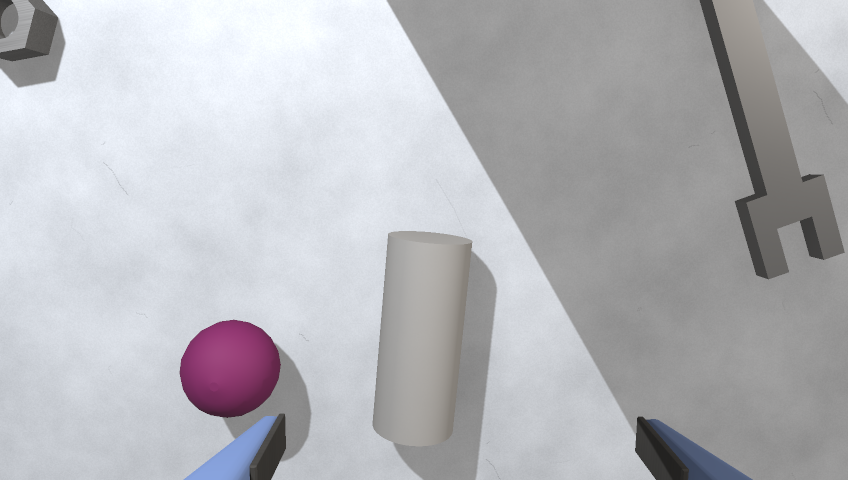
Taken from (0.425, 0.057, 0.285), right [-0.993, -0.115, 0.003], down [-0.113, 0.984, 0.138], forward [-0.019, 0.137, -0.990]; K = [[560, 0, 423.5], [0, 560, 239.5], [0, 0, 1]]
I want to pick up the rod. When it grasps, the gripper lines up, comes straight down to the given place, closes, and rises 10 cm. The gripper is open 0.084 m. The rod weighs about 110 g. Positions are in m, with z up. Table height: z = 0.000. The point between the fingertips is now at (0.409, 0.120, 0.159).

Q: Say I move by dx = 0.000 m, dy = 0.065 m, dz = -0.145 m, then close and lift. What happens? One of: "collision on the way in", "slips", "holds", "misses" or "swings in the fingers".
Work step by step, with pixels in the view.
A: Open fingertips: (344, 415) and (507, 417)
Their height above the table: 0.013 m
Way in: clear.
The fingers overlap it by 0.027 m from their tips.
Width at the pads: 0.040 m
Once gripped, the pads press on it head-on.
Weight: about 110 g
Center of mass: (421, 333), 0.047 m horizontally from the middle of where it's gripped
The pads can hold that.
Answer: holds
